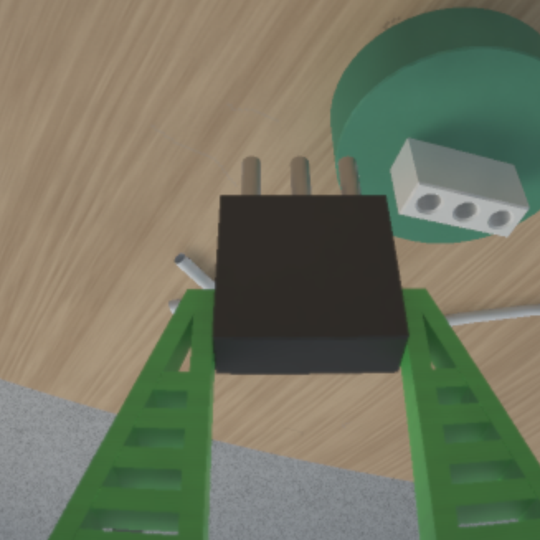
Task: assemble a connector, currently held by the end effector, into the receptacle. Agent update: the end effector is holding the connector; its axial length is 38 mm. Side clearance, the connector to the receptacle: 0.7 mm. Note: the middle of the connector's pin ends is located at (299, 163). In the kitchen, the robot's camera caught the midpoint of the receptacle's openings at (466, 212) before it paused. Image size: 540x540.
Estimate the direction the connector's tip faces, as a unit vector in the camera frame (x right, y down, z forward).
[0.00, -0.70, 0.71]
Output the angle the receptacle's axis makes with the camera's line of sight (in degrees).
48
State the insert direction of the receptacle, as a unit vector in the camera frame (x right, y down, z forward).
[0.00, -0.70, 0.71]
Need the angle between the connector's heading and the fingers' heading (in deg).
0
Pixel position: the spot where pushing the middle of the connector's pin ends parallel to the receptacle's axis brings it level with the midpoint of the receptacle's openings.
(298, 148)
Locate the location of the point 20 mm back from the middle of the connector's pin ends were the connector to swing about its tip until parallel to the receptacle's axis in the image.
(304, 254)
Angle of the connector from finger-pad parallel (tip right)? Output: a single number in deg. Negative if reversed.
0
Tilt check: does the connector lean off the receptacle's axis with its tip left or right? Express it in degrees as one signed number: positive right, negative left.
0
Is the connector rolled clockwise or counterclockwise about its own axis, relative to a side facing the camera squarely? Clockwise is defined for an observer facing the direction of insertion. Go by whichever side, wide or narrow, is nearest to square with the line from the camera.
Clockwise
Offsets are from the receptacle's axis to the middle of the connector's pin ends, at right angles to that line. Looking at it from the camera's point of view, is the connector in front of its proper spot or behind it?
front
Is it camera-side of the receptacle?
Yes.
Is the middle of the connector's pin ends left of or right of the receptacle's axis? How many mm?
27.6 mm left
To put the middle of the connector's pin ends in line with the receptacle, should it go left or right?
Right
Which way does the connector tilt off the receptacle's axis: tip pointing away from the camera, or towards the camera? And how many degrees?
0 deg
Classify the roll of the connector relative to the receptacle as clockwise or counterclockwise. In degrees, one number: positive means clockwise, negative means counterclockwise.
-16
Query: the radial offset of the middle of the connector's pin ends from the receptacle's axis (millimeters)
36.3
